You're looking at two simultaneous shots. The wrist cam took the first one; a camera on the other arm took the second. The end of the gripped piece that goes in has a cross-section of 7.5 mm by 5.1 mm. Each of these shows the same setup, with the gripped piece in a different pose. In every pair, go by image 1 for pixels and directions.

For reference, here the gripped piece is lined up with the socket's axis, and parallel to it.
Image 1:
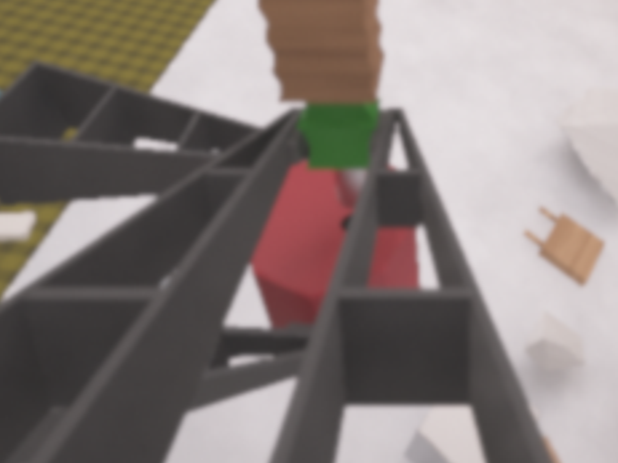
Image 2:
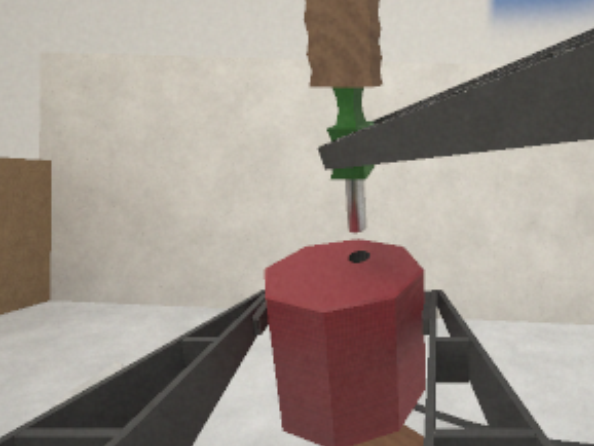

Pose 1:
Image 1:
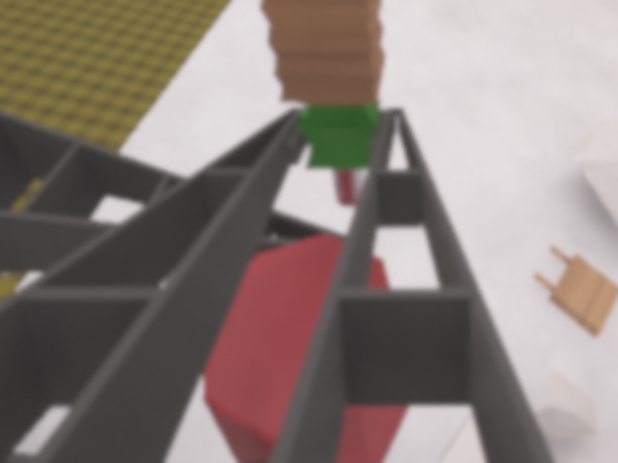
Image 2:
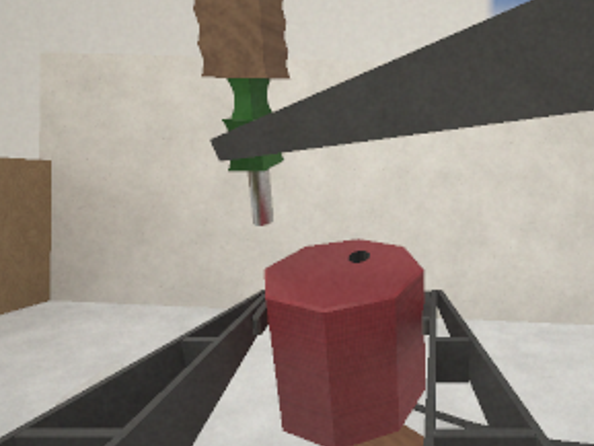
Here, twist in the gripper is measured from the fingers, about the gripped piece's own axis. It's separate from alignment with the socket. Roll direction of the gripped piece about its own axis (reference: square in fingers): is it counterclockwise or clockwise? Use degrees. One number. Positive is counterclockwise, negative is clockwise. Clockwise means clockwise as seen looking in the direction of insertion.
0
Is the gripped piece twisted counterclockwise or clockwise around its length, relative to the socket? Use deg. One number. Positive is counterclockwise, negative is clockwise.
2
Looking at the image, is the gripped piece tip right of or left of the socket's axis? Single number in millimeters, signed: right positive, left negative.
9.6
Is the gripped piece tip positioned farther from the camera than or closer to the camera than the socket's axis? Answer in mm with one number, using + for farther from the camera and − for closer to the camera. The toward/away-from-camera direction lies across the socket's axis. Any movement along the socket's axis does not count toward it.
24.1

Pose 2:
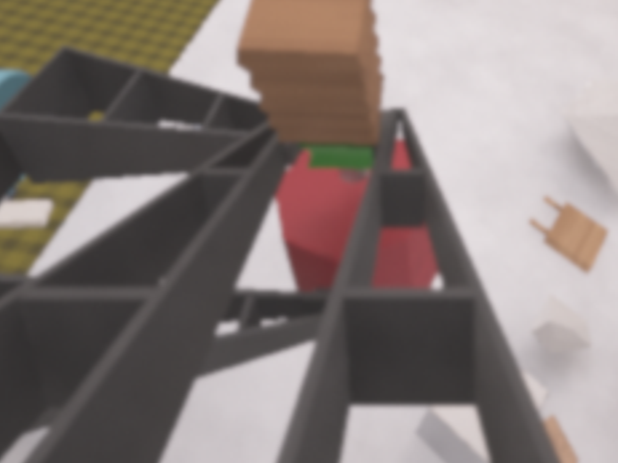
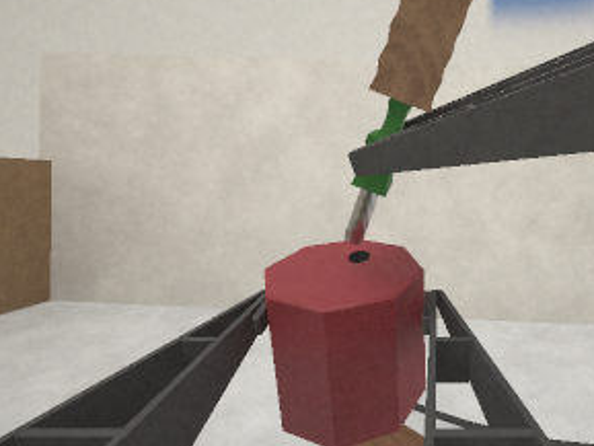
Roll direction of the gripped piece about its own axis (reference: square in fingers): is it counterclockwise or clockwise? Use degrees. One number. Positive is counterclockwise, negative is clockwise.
-1
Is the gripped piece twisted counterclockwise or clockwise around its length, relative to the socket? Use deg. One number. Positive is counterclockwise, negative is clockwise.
0
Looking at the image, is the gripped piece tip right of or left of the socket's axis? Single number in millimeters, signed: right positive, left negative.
-5.9
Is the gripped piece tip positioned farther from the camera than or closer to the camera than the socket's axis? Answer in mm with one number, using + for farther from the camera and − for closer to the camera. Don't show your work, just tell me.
1.6

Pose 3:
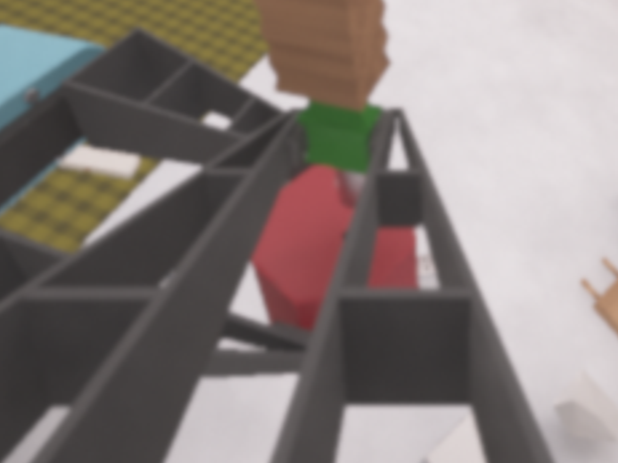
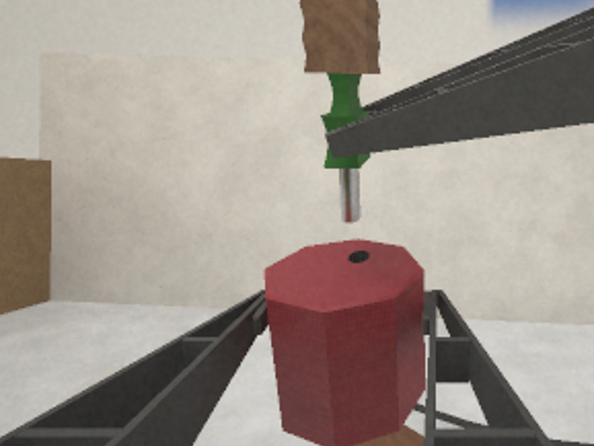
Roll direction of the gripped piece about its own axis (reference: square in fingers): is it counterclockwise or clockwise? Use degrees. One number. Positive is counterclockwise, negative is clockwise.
-16
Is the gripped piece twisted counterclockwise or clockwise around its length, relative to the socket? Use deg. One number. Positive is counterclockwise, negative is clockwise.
-1
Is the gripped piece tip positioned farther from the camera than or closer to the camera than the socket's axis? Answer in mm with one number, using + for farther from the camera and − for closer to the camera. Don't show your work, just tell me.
1.7
